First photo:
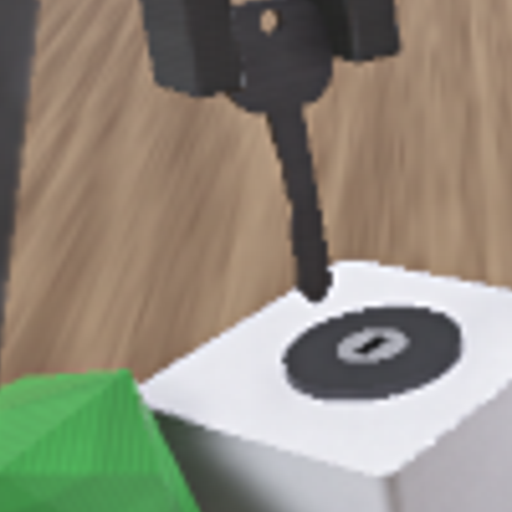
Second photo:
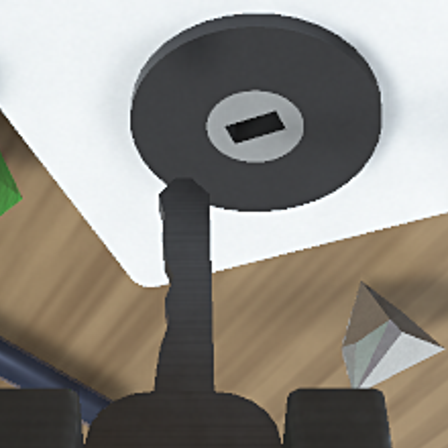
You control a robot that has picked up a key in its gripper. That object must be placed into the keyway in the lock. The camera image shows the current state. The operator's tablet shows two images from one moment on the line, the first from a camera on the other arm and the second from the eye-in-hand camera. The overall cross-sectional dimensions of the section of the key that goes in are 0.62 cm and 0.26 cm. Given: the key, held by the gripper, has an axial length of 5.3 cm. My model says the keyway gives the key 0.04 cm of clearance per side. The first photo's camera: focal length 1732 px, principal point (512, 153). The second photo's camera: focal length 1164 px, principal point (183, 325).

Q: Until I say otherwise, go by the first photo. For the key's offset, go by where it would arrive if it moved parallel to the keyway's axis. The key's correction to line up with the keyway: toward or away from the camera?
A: Away
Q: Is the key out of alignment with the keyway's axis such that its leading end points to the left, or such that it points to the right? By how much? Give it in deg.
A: 0 degrees
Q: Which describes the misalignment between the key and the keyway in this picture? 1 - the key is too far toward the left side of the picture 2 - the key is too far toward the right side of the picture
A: 1
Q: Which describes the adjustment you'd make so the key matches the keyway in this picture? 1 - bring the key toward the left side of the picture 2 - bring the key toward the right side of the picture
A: 2
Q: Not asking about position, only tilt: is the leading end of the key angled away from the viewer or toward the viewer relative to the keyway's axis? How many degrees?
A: toward, 8 degrees
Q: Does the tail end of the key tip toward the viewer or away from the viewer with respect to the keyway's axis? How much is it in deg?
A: away, 8 degrees
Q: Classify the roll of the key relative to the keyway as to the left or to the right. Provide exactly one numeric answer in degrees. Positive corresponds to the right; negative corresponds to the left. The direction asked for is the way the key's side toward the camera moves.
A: -25
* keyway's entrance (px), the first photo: (372, 345)
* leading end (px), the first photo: (316, 302)
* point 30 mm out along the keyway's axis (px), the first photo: (346, 187)
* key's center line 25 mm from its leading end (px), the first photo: (292, 160)
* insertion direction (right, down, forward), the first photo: [0.12, 0.93, 0.35]
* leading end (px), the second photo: (183, 186)
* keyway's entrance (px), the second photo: (255, 127)
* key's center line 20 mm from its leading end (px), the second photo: (183, 304)
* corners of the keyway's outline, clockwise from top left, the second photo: (224, 126), (276, 110), (285, 128), (234, 143)
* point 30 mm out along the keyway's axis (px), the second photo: (251, 317)
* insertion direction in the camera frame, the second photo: [0.05, -0.80, 0.60]
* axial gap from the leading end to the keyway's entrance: 11 mm
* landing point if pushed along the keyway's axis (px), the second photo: (187, 121)
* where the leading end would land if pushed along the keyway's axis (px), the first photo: (326, 360)
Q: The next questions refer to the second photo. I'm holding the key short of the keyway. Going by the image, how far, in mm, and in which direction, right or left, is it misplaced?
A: 9 mm, left
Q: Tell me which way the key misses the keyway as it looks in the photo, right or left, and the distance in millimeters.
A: Left, 9 millimeters
